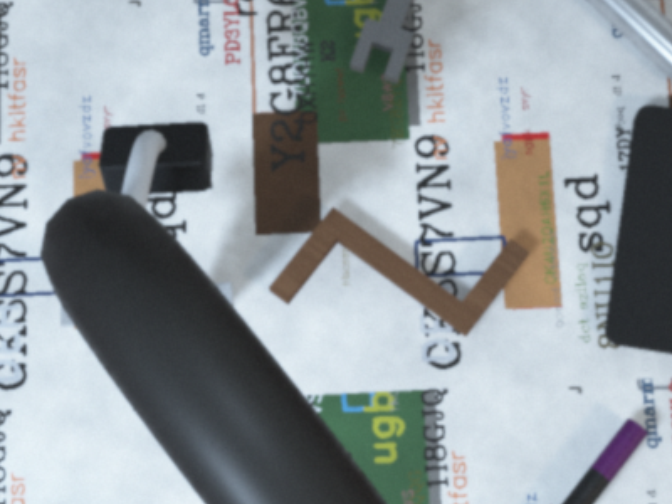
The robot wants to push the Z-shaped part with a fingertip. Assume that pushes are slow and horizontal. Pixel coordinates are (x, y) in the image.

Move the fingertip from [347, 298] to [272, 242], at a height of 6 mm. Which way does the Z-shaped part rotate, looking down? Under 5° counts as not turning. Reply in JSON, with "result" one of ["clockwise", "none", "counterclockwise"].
{"result": "clockwise"}
